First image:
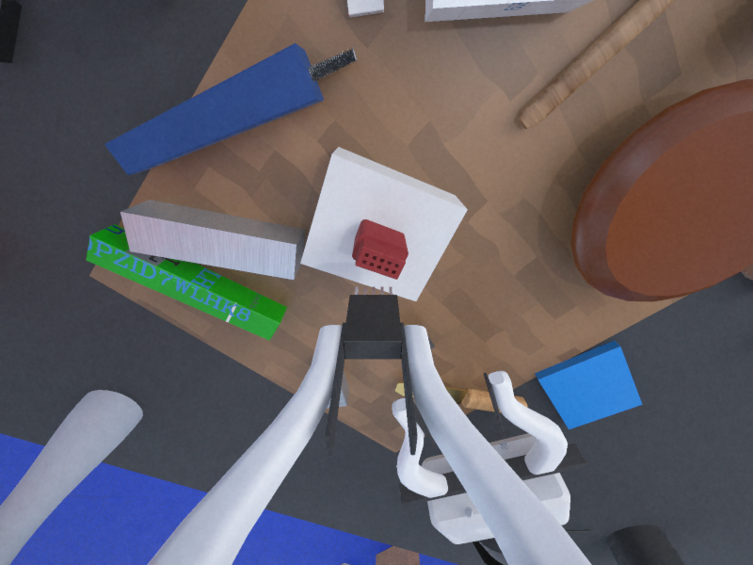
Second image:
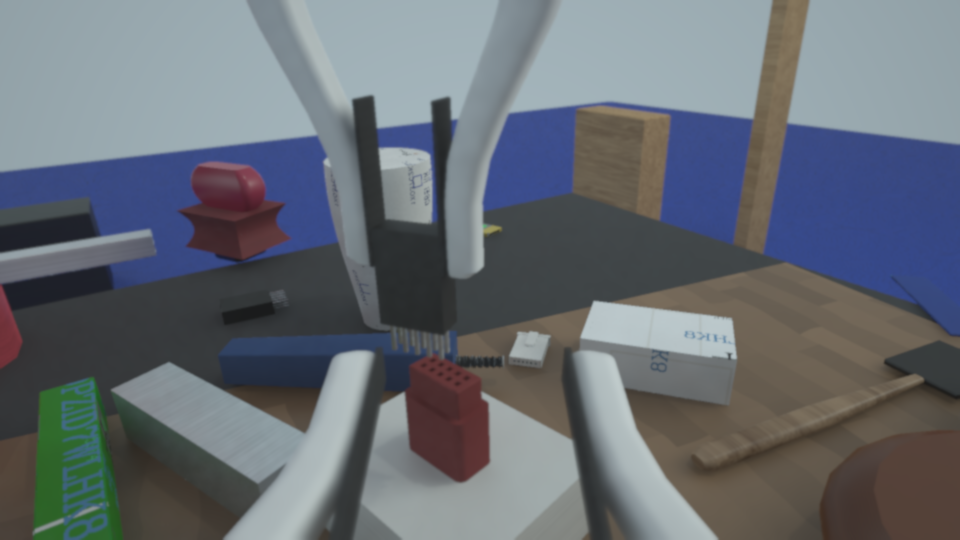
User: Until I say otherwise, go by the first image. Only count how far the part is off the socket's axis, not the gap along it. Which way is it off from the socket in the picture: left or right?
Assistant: Left
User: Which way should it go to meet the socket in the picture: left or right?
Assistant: Right
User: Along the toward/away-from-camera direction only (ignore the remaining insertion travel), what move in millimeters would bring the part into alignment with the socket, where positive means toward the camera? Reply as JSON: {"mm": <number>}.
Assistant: {"mm": 7.4}
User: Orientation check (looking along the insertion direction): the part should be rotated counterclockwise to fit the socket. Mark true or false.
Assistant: False
